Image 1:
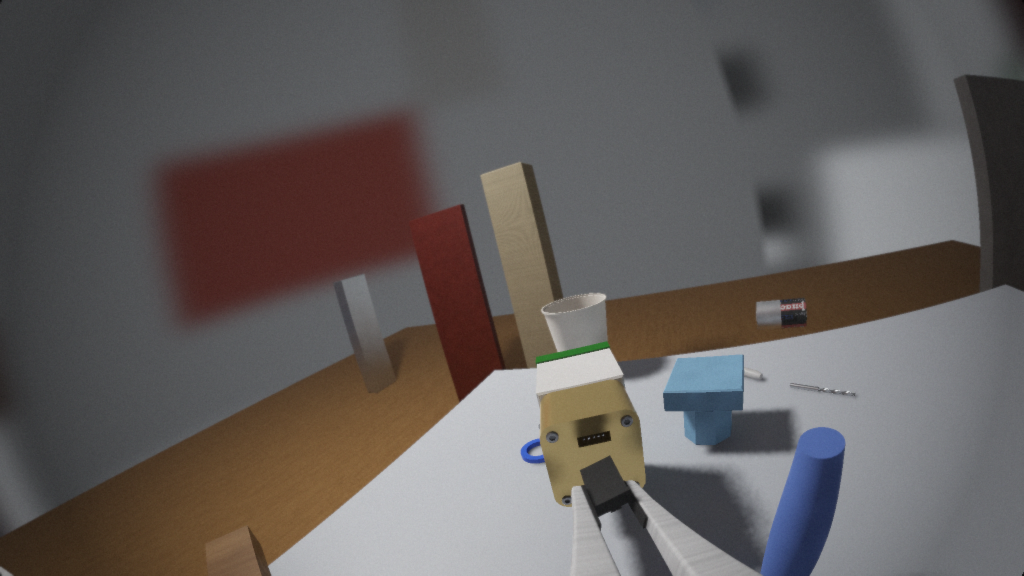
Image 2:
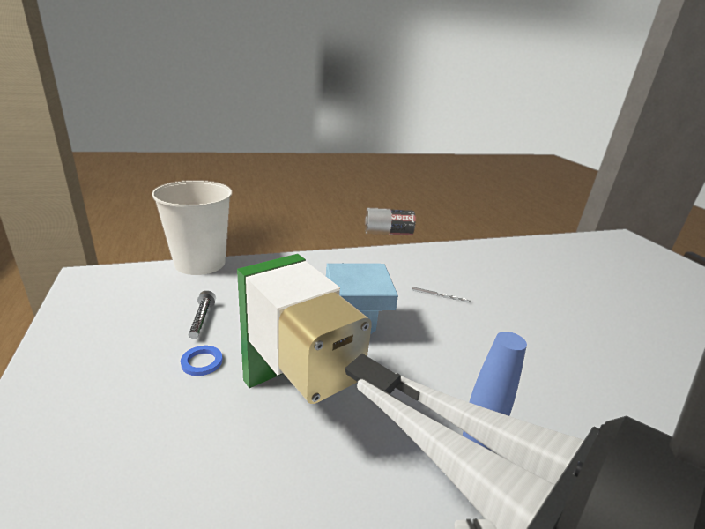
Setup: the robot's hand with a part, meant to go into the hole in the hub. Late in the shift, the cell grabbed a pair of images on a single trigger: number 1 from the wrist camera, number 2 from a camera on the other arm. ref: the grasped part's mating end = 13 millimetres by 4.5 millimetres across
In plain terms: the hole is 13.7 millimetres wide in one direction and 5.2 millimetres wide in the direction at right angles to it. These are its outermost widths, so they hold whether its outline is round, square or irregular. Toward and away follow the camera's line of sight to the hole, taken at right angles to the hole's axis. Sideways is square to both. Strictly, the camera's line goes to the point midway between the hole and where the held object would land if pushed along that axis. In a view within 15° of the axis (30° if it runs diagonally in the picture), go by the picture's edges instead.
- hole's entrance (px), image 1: (594, 439)
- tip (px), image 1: (596, 466)
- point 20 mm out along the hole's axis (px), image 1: (600, 468)
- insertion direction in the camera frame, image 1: [0.08, -0.16, 0.98]
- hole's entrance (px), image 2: (343, 342)
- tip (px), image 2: (353, 363)
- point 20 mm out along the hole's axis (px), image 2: (366, 364)
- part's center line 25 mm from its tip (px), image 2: (389, 386)
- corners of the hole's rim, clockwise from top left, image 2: (332, 343), (353, 334), (352, 341), (332, 350)
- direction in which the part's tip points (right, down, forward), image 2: [-0.69, -0.30, 0.66]
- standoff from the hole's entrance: 12 mm
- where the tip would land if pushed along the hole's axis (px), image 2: (340, 351)
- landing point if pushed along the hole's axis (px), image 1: (593, 450)
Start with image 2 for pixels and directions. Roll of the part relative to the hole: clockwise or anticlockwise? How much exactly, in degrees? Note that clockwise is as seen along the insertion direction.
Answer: anticlockwise, 14°
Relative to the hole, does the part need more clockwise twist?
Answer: Yes.
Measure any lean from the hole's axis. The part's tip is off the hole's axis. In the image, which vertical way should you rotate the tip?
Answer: Up
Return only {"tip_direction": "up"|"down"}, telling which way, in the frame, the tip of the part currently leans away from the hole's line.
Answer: {"tip_direction": "down"}
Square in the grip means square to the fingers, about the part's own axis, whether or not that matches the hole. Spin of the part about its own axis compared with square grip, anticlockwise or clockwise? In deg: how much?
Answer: anticlockwise, 28°
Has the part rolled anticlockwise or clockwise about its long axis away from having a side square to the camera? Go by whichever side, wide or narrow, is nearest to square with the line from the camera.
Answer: clockwise
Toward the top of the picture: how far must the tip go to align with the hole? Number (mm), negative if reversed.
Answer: 4
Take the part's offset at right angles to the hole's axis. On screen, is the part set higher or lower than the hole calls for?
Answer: lower
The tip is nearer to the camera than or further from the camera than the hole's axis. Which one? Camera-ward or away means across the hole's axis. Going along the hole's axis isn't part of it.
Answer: further
